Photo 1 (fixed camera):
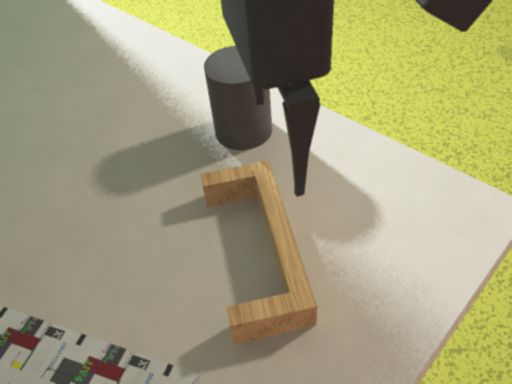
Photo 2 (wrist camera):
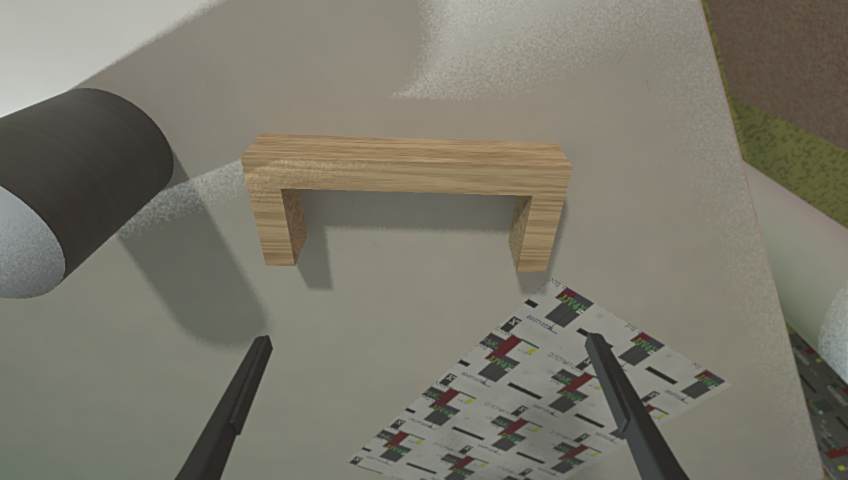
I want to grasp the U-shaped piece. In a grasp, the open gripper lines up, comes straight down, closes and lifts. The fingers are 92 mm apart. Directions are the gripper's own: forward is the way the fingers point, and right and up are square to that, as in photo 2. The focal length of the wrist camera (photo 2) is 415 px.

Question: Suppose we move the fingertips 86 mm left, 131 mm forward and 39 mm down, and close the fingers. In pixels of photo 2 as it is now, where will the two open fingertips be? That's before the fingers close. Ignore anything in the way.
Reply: (209, 219) and (360, 217)

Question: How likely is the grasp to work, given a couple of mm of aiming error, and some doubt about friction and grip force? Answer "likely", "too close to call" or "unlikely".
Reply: likely
